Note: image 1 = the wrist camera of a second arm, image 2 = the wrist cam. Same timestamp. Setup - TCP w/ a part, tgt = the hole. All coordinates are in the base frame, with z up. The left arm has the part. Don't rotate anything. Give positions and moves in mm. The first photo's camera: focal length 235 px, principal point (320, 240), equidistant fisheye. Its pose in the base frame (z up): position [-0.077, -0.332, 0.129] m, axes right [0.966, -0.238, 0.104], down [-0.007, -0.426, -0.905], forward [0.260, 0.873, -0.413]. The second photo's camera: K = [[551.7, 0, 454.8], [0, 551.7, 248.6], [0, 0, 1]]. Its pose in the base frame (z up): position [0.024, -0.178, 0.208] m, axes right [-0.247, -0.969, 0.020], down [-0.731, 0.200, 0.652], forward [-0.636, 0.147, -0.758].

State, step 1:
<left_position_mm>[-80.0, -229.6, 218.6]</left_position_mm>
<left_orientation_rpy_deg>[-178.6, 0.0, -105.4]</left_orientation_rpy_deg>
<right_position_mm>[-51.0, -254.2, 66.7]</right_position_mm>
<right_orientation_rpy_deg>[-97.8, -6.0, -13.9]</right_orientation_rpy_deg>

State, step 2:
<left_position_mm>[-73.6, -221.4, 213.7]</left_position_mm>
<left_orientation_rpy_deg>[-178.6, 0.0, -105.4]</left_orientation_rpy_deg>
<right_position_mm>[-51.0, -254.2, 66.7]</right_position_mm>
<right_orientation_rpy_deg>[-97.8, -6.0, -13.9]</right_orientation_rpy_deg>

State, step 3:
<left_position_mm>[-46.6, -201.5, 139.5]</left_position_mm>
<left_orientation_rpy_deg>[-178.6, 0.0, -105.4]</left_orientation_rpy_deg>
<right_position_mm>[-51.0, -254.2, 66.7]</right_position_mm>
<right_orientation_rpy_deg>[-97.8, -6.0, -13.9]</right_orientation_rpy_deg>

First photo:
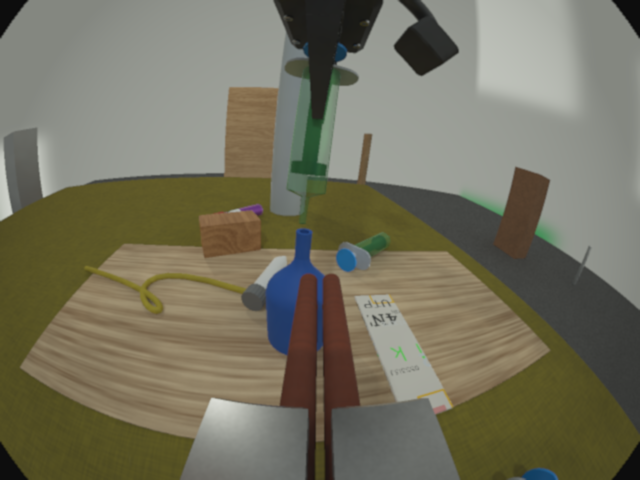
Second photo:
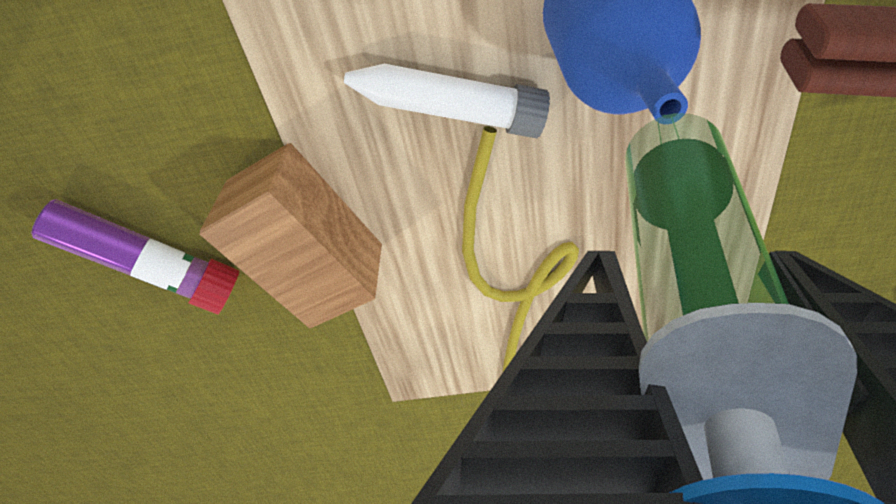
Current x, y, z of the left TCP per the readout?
[-46.6, -201.5, 139.5]
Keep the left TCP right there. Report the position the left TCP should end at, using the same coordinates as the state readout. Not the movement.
[-46.6, -201.5, 139.5]
